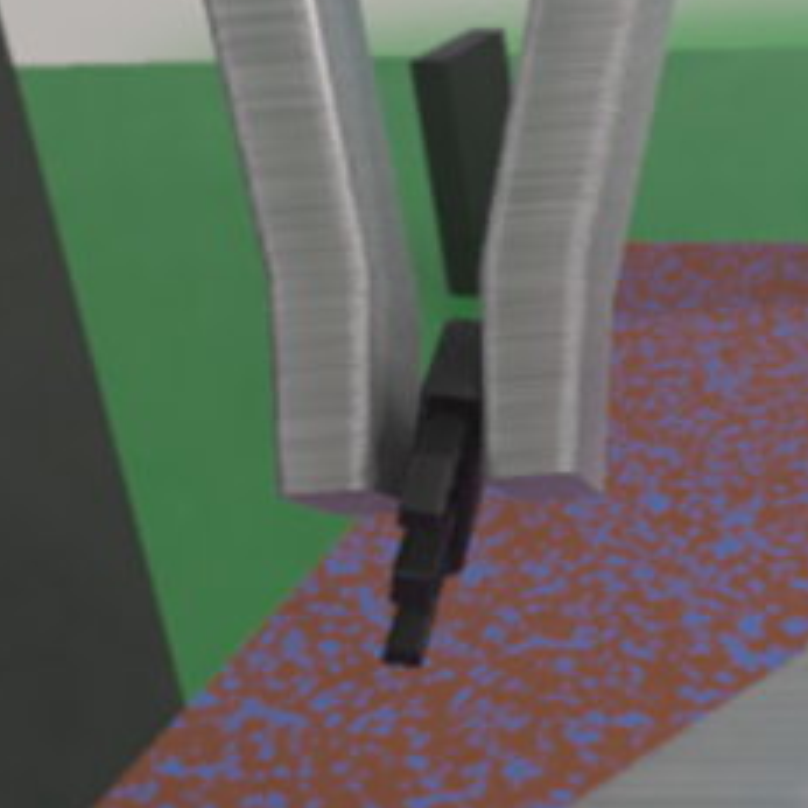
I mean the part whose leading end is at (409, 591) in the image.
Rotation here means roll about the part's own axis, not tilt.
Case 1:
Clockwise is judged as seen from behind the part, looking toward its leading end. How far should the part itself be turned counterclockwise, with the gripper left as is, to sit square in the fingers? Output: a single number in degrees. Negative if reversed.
-16
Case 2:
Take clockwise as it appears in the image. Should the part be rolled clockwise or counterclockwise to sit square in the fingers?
counterclockwise
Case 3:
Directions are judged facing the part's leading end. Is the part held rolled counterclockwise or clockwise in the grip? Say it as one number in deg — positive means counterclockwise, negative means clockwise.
-16
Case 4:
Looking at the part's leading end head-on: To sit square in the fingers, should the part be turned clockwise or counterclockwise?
counterclockwise
